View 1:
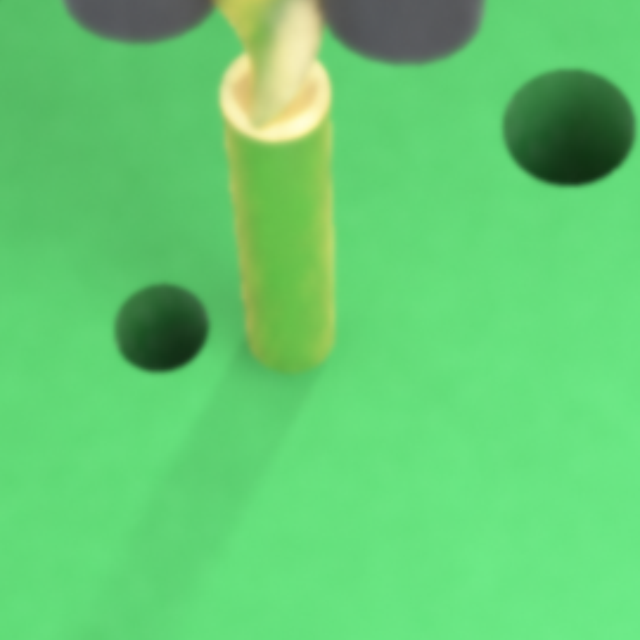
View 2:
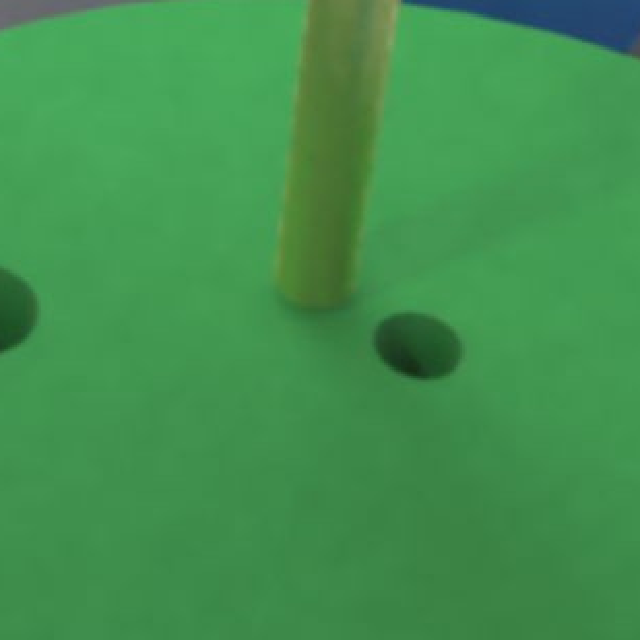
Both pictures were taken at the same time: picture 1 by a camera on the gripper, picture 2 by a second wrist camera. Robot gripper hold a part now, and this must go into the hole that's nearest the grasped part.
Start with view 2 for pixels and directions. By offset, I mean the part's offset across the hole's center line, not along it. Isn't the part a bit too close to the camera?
No
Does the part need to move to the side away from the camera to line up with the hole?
No
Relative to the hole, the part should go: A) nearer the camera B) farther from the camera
A
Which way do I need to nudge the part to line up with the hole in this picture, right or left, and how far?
Right, 8.0 mm
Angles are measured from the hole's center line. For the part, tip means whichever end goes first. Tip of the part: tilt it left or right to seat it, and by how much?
Left by 3°
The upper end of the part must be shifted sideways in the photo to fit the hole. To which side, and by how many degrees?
Right, 3°
